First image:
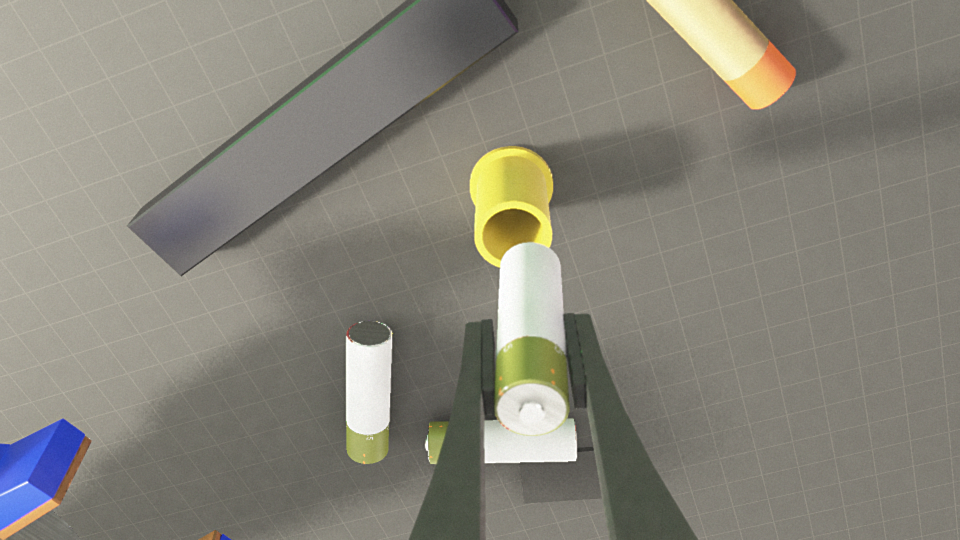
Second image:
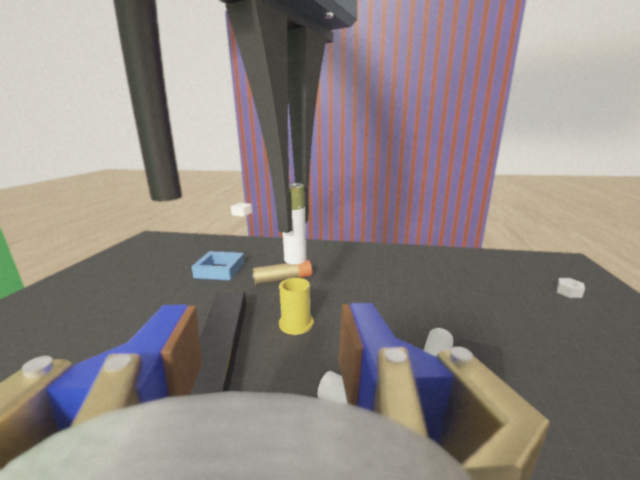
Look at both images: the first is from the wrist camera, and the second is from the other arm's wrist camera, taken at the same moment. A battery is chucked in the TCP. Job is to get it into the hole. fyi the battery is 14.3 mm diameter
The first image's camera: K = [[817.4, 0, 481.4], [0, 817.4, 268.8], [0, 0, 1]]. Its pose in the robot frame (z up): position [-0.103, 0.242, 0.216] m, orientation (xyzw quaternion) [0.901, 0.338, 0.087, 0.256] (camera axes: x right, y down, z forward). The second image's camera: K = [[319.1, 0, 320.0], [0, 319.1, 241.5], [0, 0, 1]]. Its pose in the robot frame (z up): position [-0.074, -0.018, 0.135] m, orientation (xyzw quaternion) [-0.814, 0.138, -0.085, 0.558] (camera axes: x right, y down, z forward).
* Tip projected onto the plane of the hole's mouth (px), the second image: (296, 282)
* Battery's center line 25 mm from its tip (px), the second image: (293, 224)
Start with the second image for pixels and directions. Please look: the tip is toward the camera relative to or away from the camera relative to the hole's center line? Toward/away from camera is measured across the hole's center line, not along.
Away
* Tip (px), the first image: (530, 267)
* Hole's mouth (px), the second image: (294, 284)
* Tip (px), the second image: (295, 259)
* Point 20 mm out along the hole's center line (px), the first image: (514, 277)
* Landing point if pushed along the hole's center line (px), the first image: (528, 233)
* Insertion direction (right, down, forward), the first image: [0.02, -0.52, 0.85]
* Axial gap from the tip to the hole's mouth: 16.9 mm
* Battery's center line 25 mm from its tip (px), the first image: (531, 330)
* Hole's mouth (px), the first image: (513, 236)
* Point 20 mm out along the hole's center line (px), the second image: (293, 257)
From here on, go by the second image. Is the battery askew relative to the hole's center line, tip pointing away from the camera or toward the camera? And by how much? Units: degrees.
2° away
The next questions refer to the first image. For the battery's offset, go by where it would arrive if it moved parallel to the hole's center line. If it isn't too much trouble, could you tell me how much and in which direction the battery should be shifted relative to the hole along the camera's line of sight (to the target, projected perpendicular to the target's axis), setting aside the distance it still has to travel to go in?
0.6 mm away from the camera
